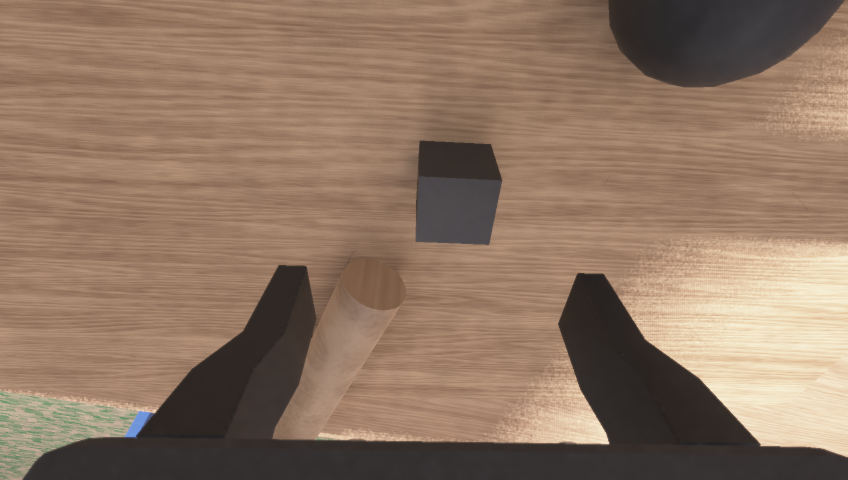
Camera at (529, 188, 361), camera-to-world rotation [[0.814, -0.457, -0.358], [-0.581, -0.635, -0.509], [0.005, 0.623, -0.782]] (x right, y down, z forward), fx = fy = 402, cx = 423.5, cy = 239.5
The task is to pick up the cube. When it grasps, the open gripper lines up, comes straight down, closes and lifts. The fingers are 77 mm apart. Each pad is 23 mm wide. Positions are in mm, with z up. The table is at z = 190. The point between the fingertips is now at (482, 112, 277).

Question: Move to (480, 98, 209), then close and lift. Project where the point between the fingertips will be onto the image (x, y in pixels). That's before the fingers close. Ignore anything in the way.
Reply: (450, 205)

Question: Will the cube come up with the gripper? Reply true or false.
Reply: true
